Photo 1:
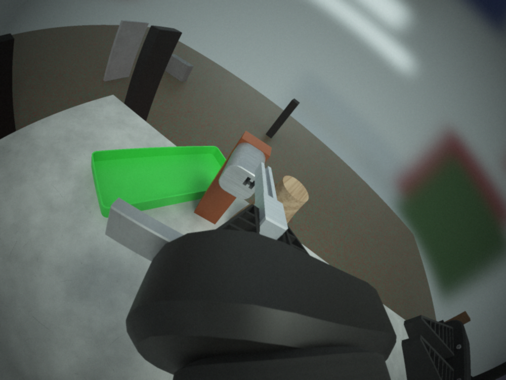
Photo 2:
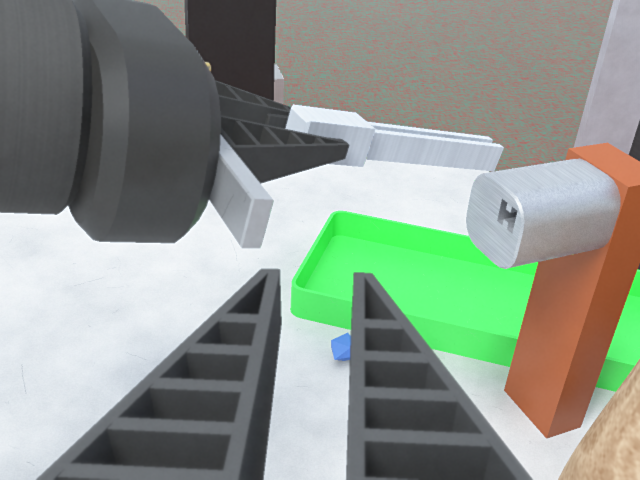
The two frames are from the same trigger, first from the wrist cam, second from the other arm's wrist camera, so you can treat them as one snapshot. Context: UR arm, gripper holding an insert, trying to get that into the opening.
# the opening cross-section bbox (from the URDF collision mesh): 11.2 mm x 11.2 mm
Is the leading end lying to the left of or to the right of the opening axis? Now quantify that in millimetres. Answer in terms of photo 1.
right, 8.6 mm
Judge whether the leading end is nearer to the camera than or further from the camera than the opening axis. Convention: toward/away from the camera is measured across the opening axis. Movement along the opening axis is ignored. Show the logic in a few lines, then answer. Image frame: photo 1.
Photo 1: leading end at (262, 169), opening at (249, 183)
Photo 2: leading end at (491, 154), opening at (507, 216)
Let g be the gap along the axis, d the offset away from photo 1's camera, and s the offset to the right in photo 1
s ≈ 8.6 mm
In photo 1 it looks -15.1 mm out along the axis: 0.6 g + 0.8 d - 0.03 s = -15.1
In photo 2 it looks -25.5 mm across the axis (down is positive): 0.97 d + 0.26 s = -25.5
Solving: g = 13.4 mm, d = -28.6 mm
Answer: nearer
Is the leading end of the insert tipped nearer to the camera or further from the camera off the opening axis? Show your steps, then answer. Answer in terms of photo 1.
Leading end at (262, 169)
50 mm back along its center line: (265, 196)
If it were straight, that would be at (254, 206)
The difference has a component of 11.4 px nearer to the camera
At about 1.1 px/mm, that's 11.4 / 1.1 = 10.4 mm
Its back end leans asin(10.4 / 50) = 12° that way, so its leading end points further from the camera
Answer: further
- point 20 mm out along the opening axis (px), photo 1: (246, 195)
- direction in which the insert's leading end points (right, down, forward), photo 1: [0.00, -0.46, 0.89]
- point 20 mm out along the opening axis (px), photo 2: (467, 223)
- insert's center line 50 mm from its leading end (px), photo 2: (388, 142)
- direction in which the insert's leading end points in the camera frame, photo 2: [0.86, 0.01, 0.51]
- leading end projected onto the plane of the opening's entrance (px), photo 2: (518, 149)
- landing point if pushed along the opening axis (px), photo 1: (264, 161)
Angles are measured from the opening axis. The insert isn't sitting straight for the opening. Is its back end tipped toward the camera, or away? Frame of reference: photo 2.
Toward
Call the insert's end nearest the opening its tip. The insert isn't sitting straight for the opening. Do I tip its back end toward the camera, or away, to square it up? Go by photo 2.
Away
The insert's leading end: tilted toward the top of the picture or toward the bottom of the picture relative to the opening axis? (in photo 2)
down
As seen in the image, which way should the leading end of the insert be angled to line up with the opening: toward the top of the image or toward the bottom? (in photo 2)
top
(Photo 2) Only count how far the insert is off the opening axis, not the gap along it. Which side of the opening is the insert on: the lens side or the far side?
the lens side
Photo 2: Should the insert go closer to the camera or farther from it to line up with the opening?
Farther
